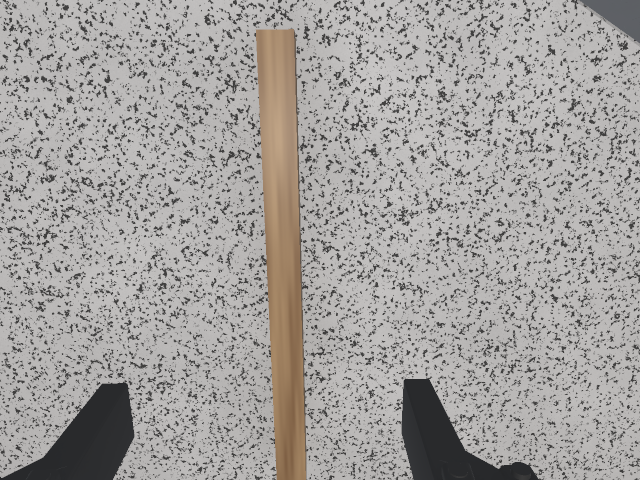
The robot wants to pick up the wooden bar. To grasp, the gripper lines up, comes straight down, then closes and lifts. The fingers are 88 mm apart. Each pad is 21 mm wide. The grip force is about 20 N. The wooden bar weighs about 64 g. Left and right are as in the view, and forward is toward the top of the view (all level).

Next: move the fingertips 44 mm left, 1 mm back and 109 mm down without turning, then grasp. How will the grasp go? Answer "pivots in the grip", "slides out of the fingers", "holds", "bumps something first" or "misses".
bumps something first

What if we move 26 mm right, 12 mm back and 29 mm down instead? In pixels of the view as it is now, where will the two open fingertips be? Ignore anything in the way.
[227, 391] and [456, 388]

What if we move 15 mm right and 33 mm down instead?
[198, 358] and [426, 355]
